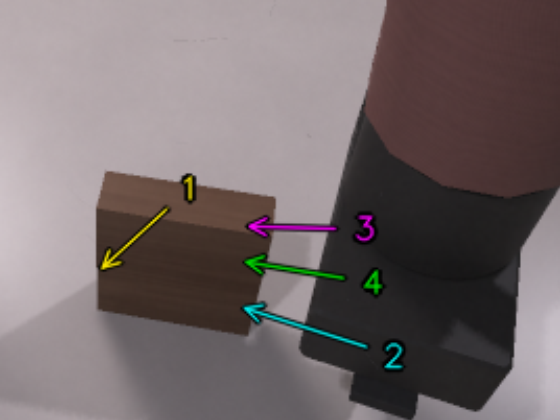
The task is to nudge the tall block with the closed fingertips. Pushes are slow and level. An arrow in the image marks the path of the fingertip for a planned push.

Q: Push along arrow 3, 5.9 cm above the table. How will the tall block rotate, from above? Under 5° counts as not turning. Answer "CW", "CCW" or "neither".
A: neither
